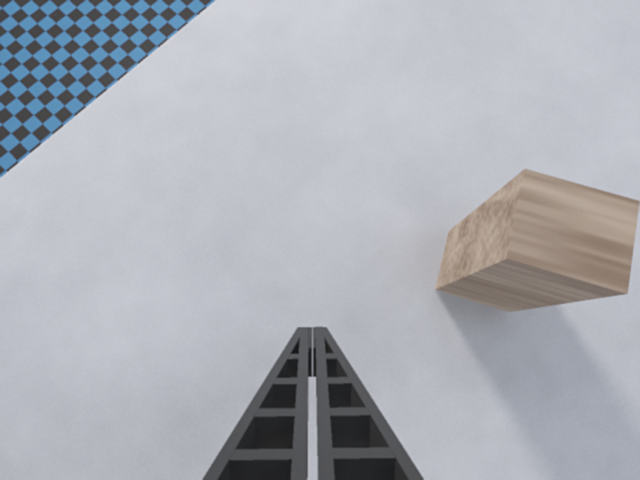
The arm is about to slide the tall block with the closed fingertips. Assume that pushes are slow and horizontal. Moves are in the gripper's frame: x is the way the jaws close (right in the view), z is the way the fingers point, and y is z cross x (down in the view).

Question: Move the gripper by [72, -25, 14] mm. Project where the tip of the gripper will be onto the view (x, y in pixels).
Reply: [496, 263]

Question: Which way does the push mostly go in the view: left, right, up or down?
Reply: right

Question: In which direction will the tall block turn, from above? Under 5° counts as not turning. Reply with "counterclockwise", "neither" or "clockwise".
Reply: neither
